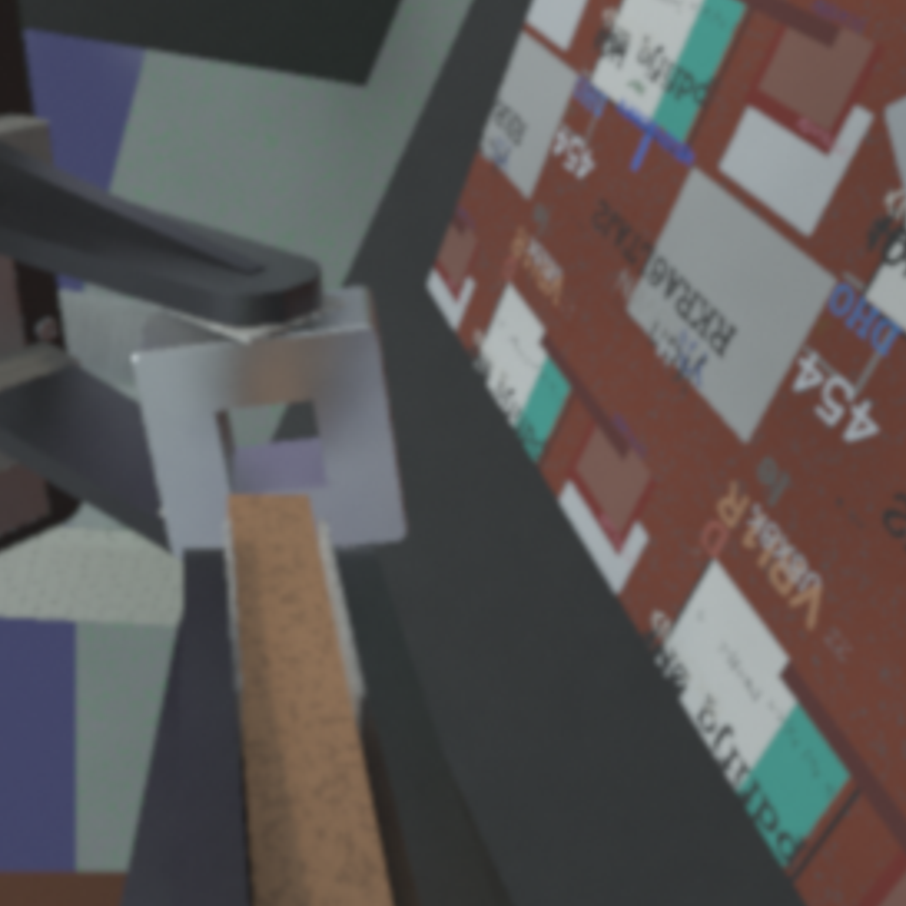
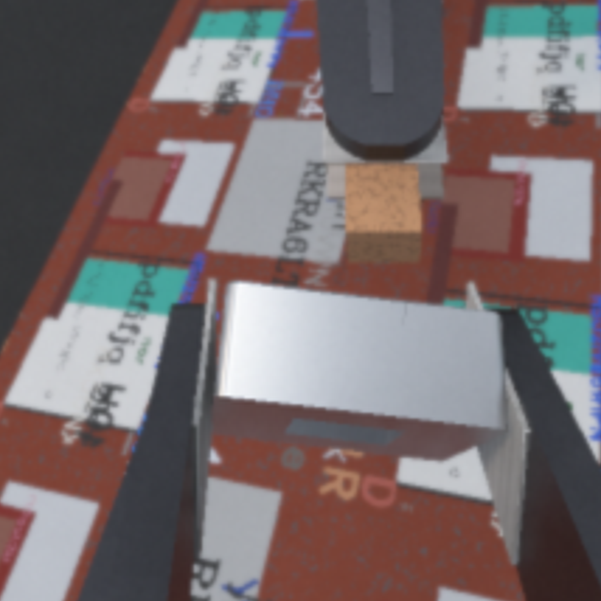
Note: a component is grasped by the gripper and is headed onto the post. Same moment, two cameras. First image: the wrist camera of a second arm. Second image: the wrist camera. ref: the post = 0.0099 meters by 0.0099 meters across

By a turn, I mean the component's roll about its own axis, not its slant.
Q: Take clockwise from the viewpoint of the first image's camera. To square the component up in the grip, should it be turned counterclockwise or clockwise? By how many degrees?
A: 3.8 degrees clockwise
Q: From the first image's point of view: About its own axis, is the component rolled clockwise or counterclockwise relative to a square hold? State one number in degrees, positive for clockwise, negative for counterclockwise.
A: -3.8
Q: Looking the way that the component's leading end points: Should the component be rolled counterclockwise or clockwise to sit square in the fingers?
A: counterclockwise
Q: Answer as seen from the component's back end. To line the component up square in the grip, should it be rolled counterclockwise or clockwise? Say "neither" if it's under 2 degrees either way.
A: counterclockwise
